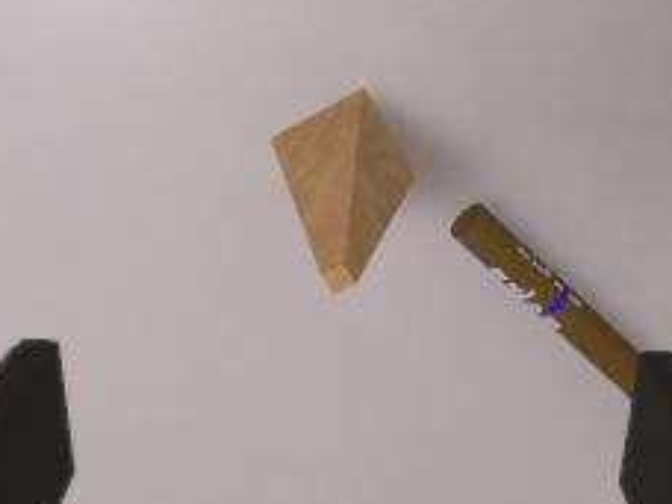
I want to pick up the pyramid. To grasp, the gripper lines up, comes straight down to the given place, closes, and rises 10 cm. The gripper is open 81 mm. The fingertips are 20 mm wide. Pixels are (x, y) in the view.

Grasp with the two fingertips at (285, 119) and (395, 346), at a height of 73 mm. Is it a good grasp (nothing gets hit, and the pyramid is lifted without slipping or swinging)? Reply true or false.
true
